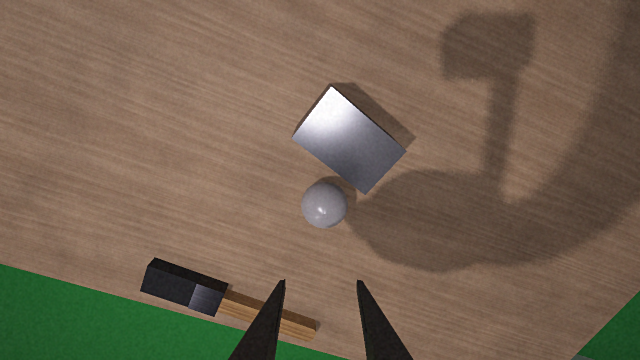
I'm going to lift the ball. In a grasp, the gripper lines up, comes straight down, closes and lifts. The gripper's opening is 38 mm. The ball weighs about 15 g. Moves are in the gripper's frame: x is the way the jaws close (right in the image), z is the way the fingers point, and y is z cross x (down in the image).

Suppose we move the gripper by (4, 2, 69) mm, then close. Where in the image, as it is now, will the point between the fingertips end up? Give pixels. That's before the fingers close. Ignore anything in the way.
(326, 223)

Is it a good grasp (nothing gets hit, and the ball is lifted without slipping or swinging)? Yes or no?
No

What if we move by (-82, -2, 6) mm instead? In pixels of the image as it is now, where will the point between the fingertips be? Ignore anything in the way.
(172, 273)

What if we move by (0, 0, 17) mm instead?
(321, 264)

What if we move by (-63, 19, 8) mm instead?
(213, 300)

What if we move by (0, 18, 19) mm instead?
(321, 286)

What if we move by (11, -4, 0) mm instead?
(342, 278)

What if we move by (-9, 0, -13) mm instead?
(302, 302)

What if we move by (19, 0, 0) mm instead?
(357, 284)

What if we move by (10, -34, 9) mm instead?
(340, 219)
